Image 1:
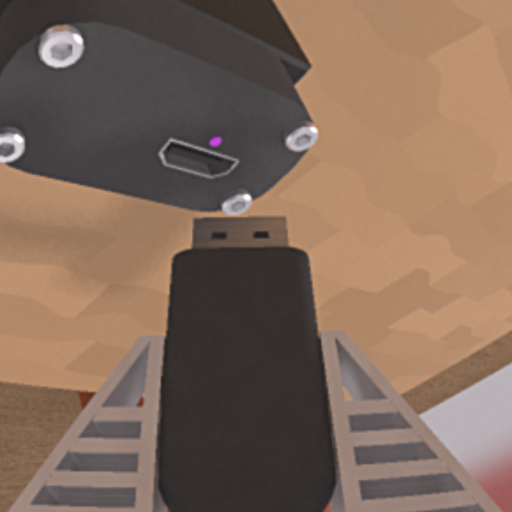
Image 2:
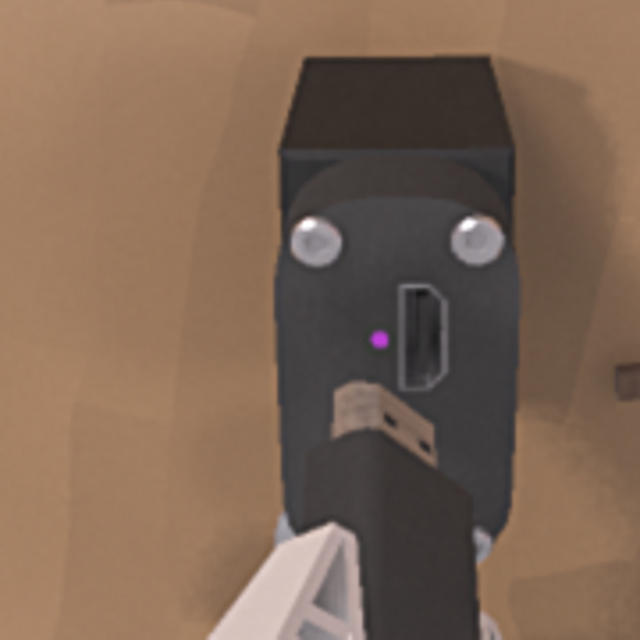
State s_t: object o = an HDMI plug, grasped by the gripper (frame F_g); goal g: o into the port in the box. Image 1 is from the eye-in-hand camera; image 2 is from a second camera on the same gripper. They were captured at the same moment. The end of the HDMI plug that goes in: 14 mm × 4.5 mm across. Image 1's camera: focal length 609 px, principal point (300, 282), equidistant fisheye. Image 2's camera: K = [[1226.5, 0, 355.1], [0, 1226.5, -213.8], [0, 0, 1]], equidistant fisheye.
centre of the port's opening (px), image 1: (197, 160)
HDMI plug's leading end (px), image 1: (239, 226)
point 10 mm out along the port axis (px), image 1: (212, 204)
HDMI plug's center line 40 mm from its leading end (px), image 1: (246, 470)
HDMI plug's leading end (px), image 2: (390, 411)
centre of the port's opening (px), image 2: (423, 338)
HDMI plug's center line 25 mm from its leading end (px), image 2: (392, 602)
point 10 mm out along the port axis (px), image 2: (424, 377)
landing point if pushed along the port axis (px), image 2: (391, 338)
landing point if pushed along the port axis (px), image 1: (210, 145)
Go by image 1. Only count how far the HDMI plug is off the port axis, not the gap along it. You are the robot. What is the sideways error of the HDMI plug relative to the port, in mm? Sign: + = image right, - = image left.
+3 mm
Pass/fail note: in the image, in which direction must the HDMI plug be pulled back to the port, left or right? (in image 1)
Left
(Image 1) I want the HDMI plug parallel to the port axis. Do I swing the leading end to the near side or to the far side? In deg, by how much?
near side, 15.1°
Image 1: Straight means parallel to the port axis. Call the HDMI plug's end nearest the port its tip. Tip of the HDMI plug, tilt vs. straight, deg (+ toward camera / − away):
-15.1°
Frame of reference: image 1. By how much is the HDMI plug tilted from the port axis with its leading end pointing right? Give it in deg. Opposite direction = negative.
13.5
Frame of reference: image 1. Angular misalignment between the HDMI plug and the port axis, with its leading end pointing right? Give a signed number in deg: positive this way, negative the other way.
13.5
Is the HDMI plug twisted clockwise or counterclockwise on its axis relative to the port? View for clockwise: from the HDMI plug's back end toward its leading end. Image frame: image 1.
counterclockwise
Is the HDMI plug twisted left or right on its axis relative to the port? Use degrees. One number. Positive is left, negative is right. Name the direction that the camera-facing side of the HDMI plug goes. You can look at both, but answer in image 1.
37.6
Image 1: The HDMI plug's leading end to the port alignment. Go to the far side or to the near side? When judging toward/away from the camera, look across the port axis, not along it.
far side
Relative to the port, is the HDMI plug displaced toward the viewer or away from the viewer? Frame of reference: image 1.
Toward the viewer
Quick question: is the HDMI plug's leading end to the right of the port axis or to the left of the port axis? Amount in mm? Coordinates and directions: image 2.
left, 4 mm
